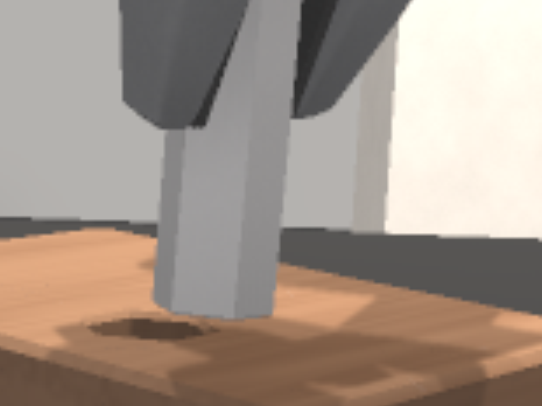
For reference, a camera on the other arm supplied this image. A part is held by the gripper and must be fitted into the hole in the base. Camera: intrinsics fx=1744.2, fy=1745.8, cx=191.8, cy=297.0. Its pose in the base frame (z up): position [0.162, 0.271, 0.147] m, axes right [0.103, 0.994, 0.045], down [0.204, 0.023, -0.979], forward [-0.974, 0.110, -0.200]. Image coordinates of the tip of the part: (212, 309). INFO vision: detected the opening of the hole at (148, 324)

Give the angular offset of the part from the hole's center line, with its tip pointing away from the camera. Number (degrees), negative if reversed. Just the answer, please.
-3
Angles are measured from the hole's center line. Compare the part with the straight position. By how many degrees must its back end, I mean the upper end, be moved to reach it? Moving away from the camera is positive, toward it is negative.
-3°
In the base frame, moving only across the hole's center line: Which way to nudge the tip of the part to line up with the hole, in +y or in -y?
-y
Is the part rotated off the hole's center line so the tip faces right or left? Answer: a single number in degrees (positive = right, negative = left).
-2
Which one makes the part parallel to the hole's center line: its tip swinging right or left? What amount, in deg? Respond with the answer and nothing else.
Right, 2 deg
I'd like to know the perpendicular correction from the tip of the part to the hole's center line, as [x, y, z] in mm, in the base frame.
[-4.9, -6.6, 0.0]
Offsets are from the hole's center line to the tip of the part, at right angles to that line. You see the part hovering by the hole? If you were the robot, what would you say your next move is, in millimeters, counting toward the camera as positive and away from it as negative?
-4.1 mm
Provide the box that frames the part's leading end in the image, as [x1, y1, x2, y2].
[154, 299, 270, 320]
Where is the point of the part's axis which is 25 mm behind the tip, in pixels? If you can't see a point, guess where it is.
(231, 86)
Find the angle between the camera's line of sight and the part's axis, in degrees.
81 deg
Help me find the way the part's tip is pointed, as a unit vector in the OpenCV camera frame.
[-0.08, 0.98, 0.15]
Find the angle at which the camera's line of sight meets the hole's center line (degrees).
77 deg
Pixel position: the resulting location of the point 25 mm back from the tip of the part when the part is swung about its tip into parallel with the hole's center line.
(222, 87)
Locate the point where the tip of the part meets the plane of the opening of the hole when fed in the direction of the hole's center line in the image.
(210, 335)
